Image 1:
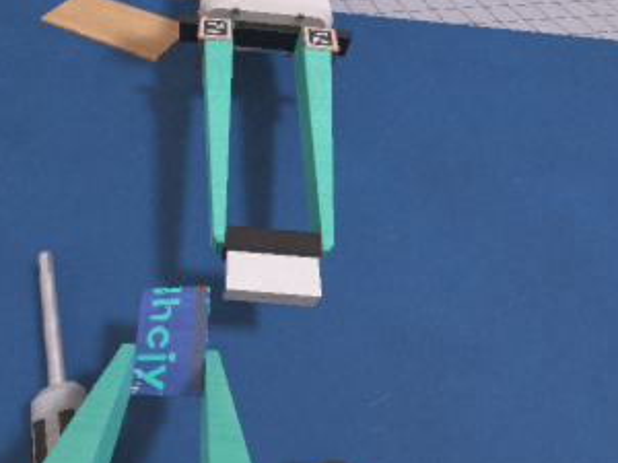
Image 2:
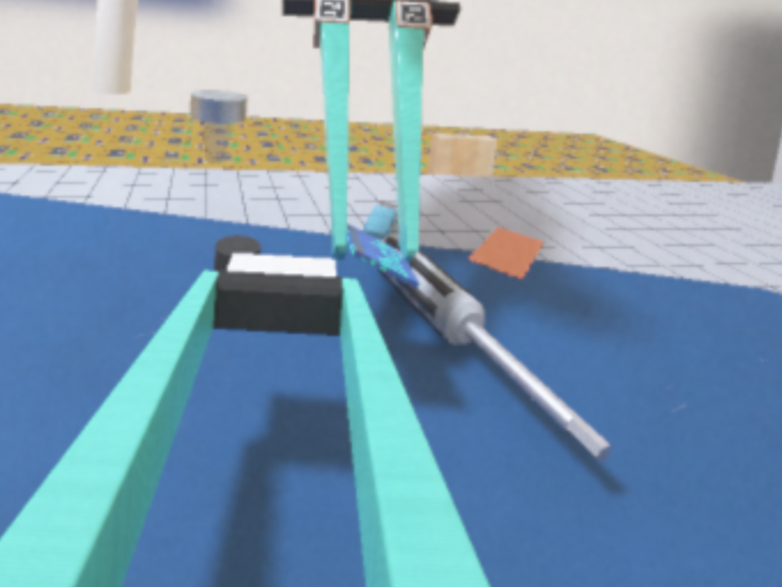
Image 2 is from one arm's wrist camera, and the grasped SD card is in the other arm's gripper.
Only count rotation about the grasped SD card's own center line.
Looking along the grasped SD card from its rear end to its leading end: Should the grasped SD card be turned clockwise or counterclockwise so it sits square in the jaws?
Clockwise
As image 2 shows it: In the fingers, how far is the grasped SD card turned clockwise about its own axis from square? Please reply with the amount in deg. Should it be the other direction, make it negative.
24.5
